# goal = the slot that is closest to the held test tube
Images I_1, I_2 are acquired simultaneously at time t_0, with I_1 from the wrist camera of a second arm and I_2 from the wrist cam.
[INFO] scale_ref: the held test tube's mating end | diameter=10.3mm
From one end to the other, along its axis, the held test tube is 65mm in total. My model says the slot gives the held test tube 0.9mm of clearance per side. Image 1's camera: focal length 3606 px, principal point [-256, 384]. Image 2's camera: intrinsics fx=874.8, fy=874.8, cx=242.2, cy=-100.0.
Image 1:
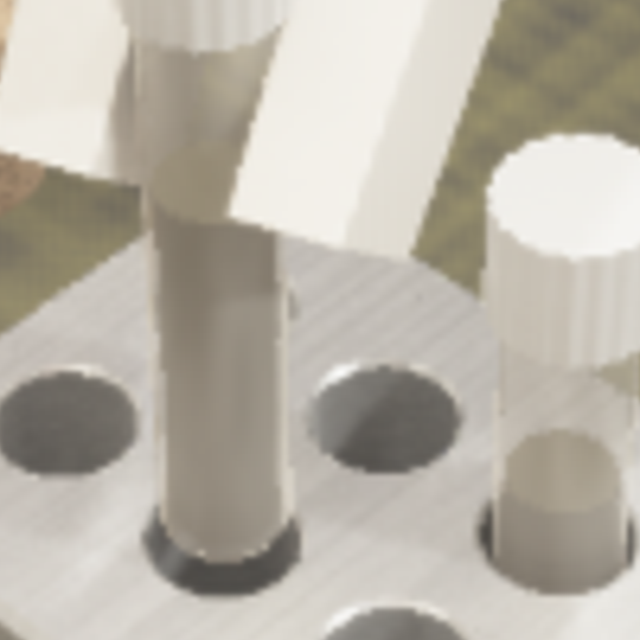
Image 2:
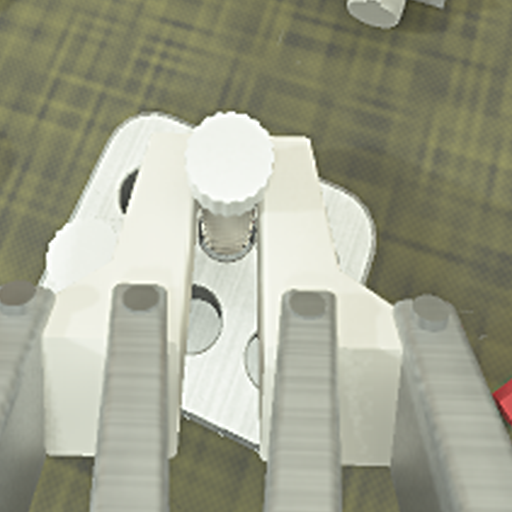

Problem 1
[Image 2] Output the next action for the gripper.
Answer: It's lined up and straight, so guide it straight in.
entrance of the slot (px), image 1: [223, 537]
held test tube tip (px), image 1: [224, 516]
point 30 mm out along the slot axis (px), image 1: [213, 266]
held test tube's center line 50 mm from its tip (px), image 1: [207, 34]
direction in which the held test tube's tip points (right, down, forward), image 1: [0.12, 0.69, 0.71]
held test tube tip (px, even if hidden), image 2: [226, 229]
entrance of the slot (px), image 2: [227, 229]
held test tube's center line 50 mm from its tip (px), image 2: [228, 178]
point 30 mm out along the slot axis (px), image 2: [228, 203]
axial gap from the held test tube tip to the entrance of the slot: 2.2 mm
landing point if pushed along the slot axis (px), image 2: [226, 231]
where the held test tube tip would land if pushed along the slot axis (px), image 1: [225, 534]
